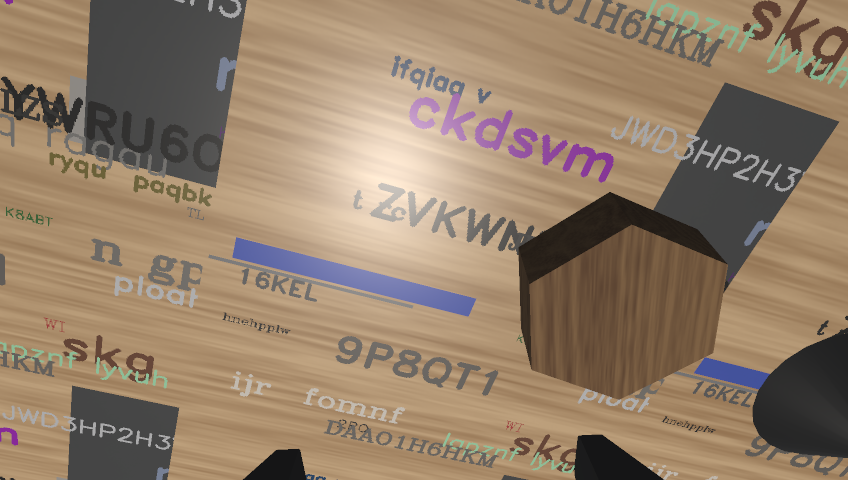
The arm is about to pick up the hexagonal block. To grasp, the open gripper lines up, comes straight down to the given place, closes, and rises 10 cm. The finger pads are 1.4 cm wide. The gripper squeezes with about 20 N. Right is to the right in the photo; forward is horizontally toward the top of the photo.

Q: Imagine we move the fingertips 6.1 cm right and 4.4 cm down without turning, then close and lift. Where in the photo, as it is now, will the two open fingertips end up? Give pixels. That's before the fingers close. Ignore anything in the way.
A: (520, 350) and (737, 339)

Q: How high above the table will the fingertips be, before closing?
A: 1.3 cm

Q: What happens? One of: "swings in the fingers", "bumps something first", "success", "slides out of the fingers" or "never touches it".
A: success
